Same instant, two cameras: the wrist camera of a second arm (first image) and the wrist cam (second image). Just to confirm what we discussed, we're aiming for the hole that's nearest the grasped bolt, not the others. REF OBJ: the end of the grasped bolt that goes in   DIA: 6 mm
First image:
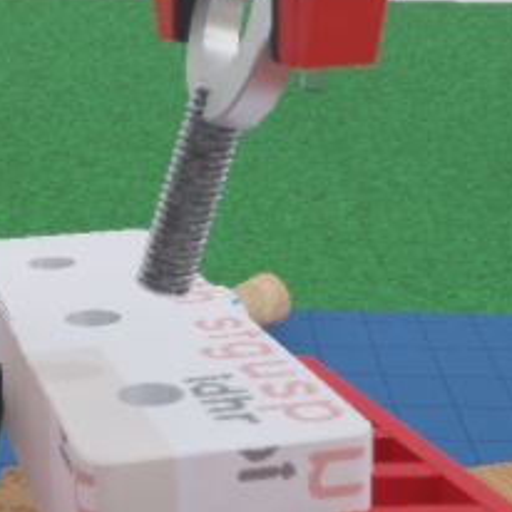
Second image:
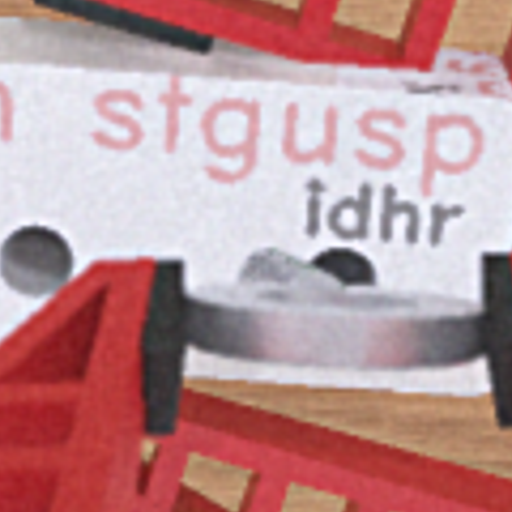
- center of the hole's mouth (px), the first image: [150, 394]
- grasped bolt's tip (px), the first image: [161, 287]
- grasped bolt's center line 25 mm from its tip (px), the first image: [234, 53]
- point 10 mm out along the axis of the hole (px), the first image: [148, 297]
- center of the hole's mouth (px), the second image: [340, 283]
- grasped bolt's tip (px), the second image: [270, 282]
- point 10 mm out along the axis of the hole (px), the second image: [341, 325]
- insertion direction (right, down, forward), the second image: [0.00, -0.23, 0.97]
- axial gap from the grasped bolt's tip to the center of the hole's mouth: 9.0 mm
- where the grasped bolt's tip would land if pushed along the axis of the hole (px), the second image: [272, 246]
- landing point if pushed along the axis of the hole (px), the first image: [163, 371]

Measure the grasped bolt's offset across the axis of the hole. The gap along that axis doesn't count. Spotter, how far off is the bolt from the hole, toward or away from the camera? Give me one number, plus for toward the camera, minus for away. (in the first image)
-6.8 mm

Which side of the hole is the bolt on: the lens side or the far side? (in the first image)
the far side

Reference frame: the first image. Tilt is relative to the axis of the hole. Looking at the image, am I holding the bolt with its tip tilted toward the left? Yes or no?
Yes

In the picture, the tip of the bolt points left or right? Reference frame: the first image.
left

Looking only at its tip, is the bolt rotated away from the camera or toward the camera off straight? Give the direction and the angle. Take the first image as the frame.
Away from the camera, 5°
